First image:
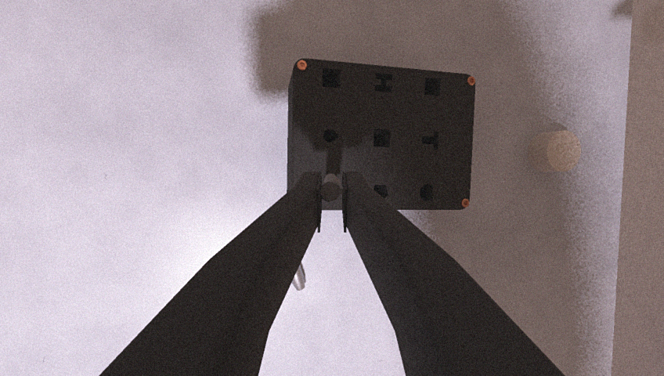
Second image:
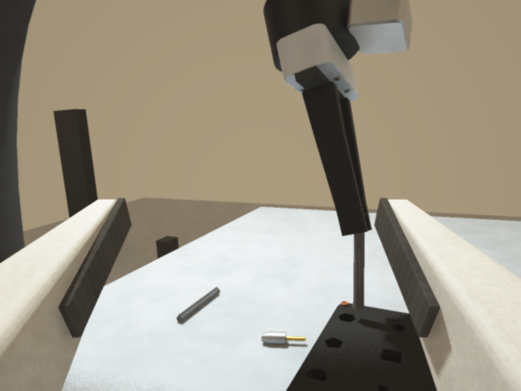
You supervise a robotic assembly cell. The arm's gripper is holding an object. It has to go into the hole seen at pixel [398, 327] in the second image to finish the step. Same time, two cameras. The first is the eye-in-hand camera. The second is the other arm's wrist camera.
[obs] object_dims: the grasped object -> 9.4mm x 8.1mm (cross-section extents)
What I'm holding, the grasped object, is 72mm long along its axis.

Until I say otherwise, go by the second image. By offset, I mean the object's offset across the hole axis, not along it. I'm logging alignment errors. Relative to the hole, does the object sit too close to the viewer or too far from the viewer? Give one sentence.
It sits too far from the viewer.
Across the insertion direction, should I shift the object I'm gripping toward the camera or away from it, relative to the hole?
I should shift it toward the camera.
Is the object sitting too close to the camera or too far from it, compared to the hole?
Too far
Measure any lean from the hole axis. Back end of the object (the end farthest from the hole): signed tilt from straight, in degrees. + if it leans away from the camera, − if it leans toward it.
12°
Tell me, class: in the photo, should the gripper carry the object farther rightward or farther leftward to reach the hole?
It should carry it farther rightward.
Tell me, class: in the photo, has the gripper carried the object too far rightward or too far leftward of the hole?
It has carried it too far leftward.
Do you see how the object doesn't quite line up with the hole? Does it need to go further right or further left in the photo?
It needs to go further right.
